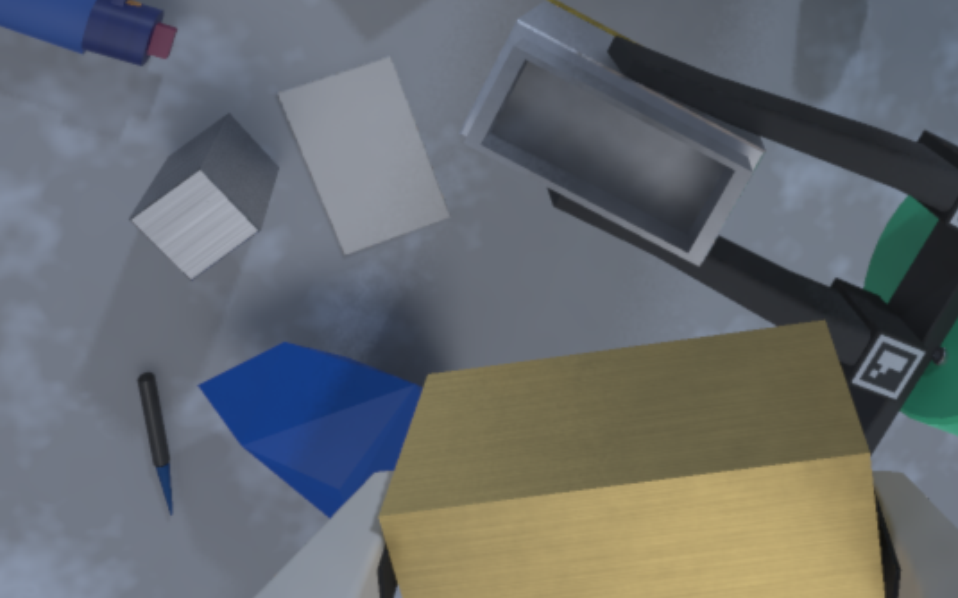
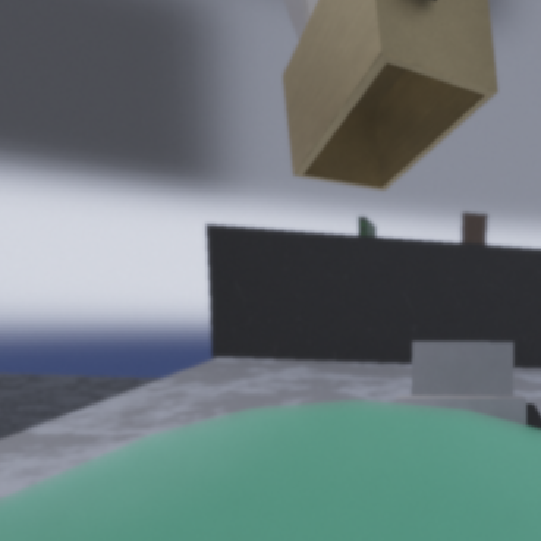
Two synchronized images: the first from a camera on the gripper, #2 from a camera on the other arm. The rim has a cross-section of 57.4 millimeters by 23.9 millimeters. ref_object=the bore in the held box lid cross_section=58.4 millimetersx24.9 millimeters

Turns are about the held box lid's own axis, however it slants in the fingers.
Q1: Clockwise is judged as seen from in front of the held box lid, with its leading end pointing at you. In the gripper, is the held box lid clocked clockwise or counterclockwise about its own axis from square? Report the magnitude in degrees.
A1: clockwise, 9.0°

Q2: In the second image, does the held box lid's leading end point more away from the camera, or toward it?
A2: toward

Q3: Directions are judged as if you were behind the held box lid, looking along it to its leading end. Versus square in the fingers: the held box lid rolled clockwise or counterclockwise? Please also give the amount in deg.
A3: counterclockwise, 9.0°

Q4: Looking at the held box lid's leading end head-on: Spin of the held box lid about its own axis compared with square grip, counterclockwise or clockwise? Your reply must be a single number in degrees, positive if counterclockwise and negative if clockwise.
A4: -9.0
